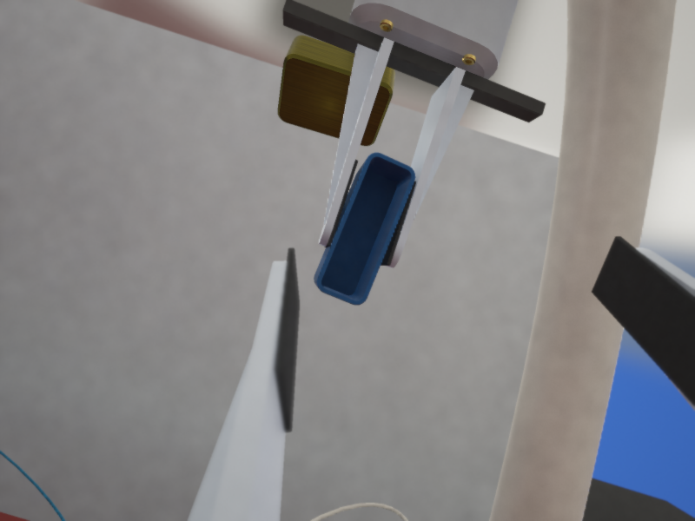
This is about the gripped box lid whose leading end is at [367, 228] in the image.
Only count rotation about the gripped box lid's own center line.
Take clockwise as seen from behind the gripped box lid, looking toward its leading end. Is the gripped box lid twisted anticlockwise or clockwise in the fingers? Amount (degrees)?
4.5° anticlockwise
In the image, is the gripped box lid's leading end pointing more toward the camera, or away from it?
Toward
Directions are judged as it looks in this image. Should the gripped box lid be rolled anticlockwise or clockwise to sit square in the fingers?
Anticlockwise
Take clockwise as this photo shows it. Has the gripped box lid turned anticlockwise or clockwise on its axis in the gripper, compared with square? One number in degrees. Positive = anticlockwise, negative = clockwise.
-4.5
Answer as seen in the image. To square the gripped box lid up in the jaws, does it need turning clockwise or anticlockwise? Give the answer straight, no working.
Anticlockwise
